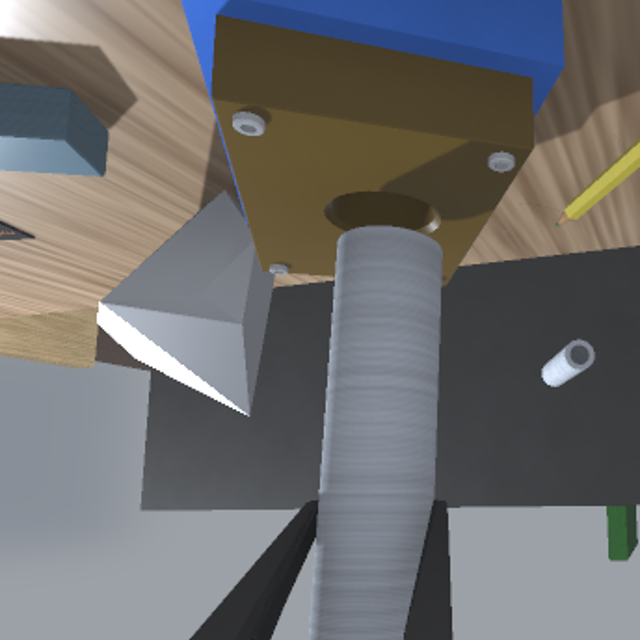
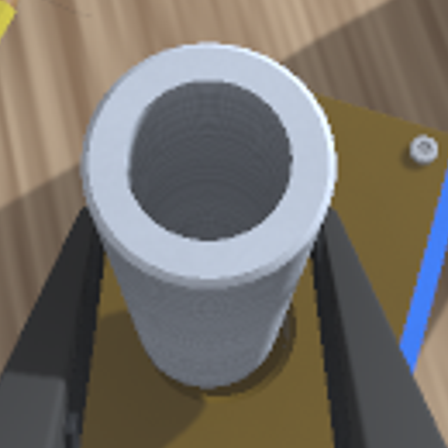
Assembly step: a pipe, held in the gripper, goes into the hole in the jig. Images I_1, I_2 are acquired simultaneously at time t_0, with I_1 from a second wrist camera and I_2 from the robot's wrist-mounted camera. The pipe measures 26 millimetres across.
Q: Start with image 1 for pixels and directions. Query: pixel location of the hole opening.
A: (383, 217)
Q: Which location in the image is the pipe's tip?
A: (391, 249)
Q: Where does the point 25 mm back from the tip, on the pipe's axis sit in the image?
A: (386, 343)
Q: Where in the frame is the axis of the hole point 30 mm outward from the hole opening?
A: (382, 331)
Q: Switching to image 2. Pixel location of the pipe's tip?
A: (207, 313)
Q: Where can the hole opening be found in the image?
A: (219, 323)
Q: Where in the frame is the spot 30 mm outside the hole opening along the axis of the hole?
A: (216, 284)
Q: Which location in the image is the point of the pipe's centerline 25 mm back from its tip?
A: (207, 288)
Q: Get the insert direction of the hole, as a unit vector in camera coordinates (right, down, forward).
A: [0.02, 0.42, 0.91]
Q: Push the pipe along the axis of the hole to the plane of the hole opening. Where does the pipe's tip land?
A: (208, 323)
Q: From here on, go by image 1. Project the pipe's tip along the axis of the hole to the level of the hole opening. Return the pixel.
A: (391, 217)
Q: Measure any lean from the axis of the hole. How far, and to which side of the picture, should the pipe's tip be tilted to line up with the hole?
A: 2° to the left
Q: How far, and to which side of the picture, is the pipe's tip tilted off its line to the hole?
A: 2° to the right
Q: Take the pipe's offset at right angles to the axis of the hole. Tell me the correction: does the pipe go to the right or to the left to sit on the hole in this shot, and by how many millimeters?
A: To the left, 2 millimeters
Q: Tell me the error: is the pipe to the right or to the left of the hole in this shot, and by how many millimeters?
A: To the right, 2 millimeters
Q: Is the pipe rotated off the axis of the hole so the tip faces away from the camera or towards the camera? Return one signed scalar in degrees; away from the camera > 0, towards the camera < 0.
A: 3
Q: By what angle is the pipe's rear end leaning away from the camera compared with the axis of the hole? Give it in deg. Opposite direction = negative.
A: -3
